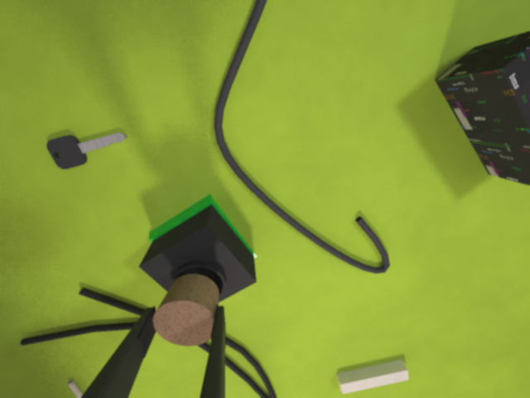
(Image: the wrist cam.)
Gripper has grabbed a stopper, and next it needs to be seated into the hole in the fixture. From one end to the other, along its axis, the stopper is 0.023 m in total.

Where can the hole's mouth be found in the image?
[198, 286]
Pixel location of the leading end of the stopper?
[195, 292]
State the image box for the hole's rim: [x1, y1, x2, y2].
[173, 267, 223, 303]
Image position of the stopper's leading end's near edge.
[198, 274]
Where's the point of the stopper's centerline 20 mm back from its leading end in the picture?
[186, 319]
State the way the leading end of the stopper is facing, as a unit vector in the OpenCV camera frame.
[-0.02, -0.40, 0.92]
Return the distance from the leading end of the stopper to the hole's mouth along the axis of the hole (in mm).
10 mm
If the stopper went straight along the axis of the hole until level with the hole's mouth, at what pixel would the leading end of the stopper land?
[197, 280]
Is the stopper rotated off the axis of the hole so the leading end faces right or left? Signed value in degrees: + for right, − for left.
5
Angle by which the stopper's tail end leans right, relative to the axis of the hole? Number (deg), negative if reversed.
-5
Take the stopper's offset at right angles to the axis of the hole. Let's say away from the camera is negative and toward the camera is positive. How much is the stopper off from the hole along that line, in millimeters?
+4 mm
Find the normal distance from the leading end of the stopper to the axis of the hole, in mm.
5 mm
